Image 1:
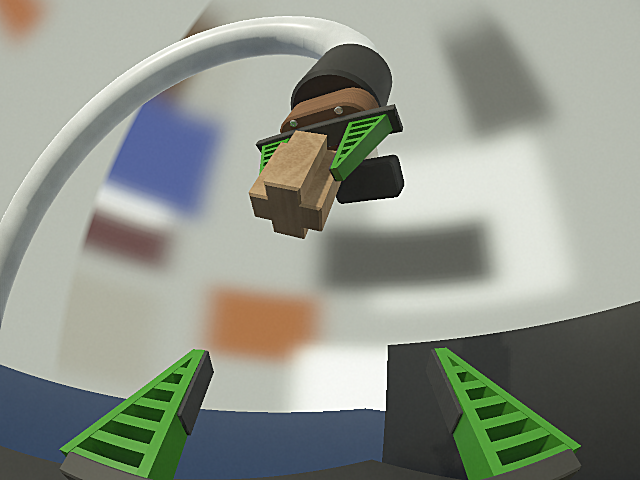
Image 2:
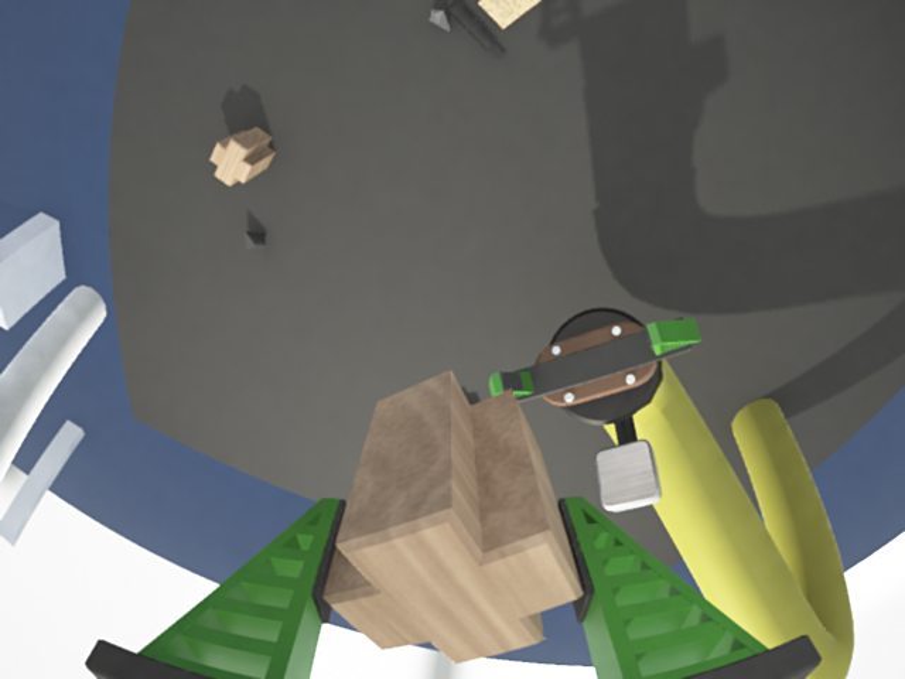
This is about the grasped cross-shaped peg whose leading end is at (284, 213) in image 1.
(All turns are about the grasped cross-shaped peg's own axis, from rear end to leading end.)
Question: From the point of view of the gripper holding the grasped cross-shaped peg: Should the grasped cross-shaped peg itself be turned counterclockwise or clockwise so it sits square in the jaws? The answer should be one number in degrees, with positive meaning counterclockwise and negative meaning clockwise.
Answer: -26
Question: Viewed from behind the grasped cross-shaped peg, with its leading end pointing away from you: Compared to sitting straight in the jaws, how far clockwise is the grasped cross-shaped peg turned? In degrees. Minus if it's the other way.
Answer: -26
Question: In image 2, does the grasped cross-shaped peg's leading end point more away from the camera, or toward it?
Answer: away
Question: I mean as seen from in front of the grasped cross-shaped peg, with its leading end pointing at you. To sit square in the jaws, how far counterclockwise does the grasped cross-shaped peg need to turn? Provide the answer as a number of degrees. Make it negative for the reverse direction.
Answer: 26
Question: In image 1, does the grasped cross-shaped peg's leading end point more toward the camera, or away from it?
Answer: toward
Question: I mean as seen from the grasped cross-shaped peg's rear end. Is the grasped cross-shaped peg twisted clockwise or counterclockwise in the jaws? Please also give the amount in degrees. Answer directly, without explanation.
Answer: 26 degrees counterclockwise
